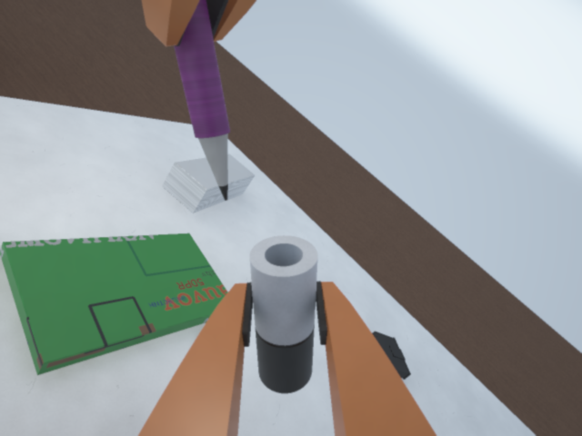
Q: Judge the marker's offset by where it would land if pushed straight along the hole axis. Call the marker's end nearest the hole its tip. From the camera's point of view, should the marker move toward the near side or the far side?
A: Toward the near side.
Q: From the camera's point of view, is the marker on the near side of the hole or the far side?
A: The far side.
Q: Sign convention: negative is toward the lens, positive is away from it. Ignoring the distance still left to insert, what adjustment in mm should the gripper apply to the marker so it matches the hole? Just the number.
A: -25.6
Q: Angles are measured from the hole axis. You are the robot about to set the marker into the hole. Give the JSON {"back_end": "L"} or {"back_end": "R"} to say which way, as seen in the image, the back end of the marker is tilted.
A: {"back_end": "L"}
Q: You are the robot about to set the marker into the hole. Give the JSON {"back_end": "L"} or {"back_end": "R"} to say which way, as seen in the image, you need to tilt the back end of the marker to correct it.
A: {"back_end": "R"}
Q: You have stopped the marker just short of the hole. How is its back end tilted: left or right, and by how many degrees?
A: Left, 6°
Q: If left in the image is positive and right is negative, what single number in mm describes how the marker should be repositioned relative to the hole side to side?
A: -20.8 mm
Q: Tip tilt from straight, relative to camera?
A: 7° toward the camera.
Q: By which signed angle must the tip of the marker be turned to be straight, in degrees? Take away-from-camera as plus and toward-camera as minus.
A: +7°
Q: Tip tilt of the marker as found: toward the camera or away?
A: As found, the tip is tilted 7° toward the camera.
